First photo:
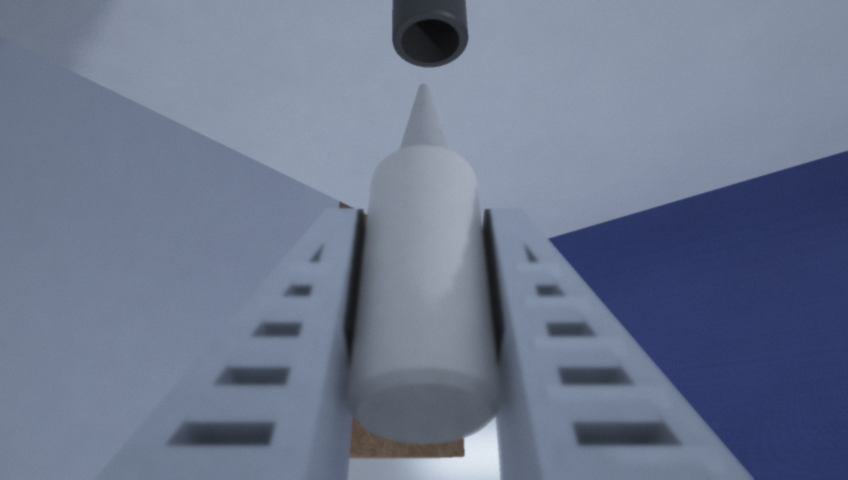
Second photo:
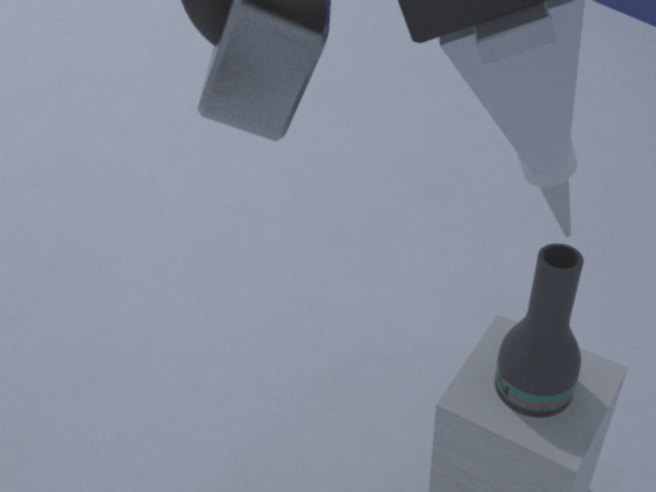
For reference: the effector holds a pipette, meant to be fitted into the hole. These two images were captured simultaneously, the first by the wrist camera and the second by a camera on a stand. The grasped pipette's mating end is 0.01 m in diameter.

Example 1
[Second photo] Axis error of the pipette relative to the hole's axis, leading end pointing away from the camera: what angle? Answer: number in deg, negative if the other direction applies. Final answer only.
7.6

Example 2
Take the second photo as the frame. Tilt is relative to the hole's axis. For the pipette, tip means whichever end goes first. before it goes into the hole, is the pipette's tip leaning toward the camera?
no

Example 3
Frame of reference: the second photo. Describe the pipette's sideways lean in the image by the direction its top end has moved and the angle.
Left, 18.4°

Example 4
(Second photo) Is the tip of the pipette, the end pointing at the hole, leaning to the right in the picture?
Yes

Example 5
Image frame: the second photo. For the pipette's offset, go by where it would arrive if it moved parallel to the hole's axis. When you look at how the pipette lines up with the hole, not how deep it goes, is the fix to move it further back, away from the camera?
Yes

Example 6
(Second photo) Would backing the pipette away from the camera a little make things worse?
No
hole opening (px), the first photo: [430, 42]
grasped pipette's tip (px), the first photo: [423, 88]
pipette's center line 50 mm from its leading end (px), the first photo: [423, 315]
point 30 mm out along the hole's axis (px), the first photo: [435, 179]
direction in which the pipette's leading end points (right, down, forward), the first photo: [0.00, -0.72, 0.69]
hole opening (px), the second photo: [560, 257]
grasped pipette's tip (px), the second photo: [567, 234]
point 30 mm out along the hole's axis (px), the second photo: [576, 182]
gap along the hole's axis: 11 mm
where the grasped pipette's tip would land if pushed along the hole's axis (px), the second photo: [562, 260]
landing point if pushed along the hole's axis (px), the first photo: [422, 43]
